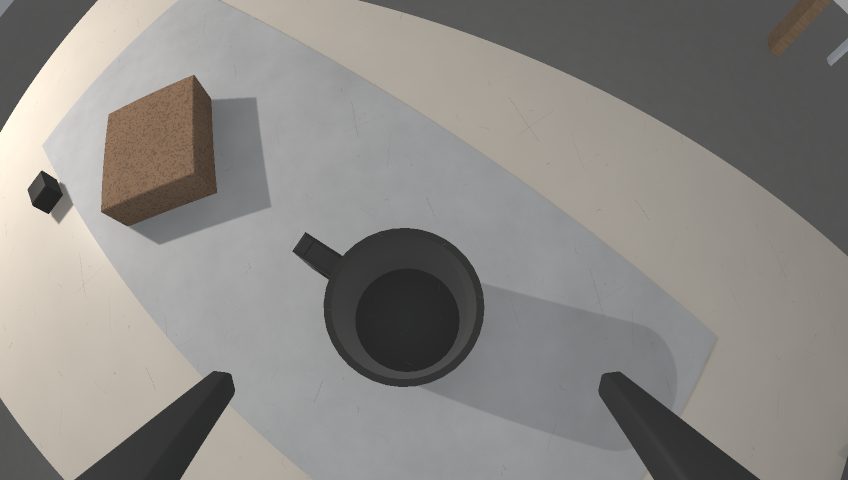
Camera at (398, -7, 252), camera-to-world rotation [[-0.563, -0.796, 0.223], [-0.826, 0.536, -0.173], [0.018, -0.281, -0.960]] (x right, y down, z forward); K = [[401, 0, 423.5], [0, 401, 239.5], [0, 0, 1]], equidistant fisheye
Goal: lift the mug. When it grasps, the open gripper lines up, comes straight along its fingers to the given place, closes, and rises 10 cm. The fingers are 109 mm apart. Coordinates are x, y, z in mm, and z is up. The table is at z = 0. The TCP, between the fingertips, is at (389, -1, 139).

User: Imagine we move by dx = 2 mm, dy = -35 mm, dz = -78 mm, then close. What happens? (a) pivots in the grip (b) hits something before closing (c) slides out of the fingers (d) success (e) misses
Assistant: b

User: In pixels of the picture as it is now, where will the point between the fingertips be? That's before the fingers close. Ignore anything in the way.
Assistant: (474, 331)

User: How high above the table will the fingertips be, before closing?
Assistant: 60 mm

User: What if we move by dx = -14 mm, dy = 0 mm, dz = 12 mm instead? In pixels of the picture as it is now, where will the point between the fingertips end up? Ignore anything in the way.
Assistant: (448, 442)

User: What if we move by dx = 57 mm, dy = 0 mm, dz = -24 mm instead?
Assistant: (327, 250)

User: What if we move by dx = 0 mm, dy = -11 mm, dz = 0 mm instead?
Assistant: (450, 371)

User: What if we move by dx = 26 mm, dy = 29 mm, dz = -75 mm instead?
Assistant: (334, 365)

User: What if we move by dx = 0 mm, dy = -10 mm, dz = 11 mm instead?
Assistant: (449, 375)

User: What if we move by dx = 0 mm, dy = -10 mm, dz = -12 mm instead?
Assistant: (443, 371)

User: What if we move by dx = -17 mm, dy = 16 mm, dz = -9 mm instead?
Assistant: (405, 463)

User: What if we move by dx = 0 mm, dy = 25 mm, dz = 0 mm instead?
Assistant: (342, 439)
